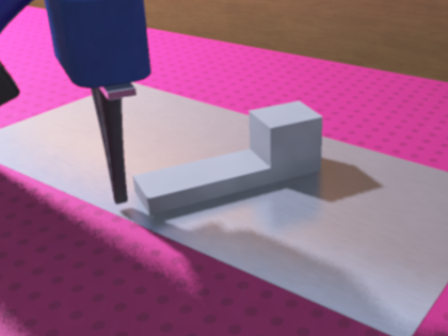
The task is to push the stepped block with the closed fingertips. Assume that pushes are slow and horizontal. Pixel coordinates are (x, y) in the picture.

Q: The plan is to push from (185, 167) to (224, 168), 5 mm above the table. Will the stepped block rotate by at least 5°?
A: Yes.
